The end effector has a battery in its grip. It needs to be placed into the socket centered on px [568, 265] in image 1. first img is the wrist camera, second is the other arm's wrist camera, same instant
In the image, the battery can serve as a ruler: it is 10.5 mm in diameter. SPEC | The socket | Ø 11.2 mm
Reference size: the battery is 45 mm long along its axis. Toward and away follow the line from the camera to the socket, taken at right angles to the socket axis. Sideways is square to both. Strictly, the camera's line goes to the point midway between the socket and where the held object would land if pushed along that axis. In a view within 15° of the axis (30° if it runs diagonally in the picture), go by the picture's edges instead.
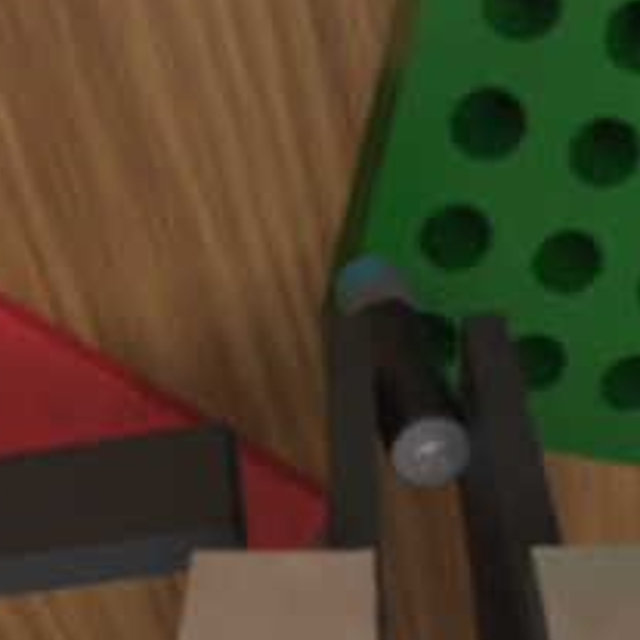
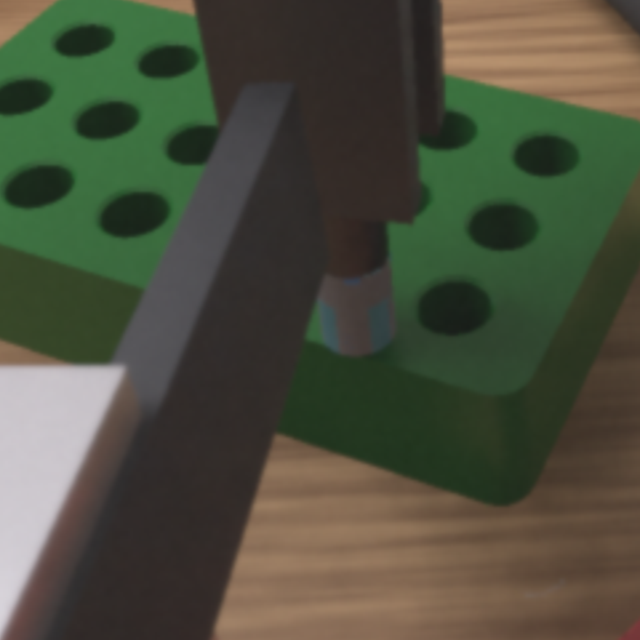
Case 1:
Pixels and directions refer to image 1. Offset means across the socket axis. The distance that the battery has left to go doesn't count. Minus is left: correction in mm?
30.5 mm
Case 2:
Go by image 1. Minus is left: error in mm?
-30.5 mm
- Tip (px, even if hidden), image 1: (368, 286)
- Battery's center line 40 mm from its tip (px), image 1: (424, 434)
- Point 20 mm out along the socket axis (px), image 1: (601, 327)
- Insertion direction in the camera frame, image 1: [0.03, -0.55, 0.83]
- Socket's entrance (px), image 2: (396, 195)
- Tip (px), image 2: (359, 332)
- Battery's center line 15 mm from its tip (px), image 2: (350, 250)
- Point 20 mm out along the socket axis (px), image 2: (386, 96)
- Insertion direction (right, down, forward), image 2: [0.01, 0.75, 0.66]
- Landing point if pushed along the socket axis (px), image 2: (360, 342)
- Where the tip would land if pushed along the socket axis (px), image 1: (367, 280)
